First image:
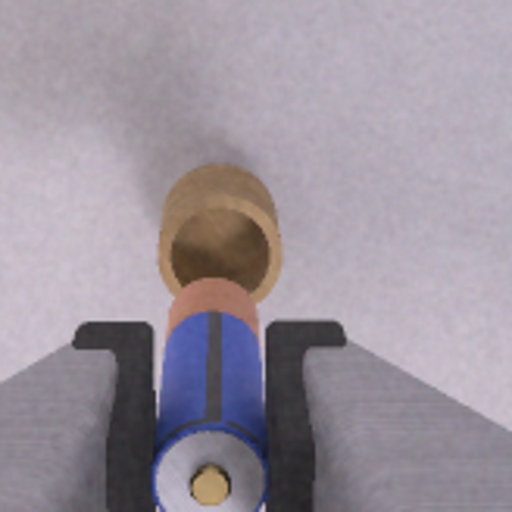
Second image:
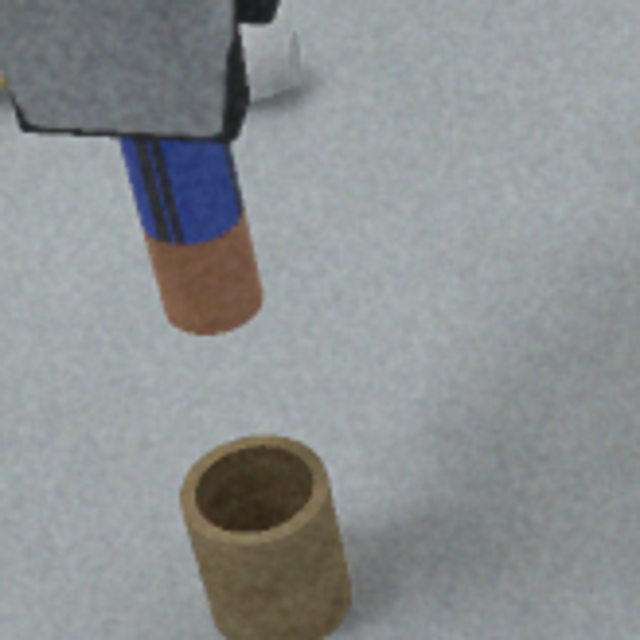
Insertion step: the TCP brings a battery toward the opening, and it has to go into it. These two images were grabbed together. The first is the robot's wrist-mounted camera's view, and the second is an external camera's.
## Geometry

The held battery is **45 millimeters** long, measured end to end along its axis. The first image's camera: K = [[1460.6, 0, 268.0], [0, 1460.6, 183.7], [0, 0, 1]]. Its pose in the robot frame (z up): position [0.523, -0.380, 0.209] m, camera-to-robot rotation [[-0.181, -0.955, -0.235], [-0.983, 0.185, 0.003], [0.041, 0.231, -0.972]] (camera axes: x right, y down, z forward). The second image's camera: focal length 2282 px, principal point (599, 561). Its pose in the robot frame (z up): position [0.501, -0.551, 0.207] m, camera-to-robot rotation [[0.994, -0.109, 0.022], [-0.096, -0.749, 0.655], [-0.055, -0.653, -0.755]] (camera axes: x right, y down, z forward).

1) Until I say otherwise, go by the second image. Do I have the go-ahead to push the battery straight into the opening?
Yes. It's lined up and straight, so guide it straight in.
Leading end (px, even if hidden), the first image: (213, 319)
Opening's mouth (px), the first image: (220, 256)
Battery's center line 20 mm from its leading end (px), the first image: (212, 382)
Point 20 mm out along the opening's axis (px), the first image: (221, 302)
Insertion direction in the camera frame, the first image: [-0.04, -0.23, 0.97]
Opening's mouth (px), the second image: (254, 488)
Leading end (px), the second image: (214, 303)
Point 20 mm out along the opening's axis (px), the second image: (222, 361)
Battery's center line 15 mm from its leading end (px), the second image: (187, 191)
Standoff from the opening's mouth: 27.4 mm
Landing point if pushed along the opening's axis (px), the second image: (258, 481)
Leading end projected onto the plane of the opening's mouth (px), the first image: (212, 254)
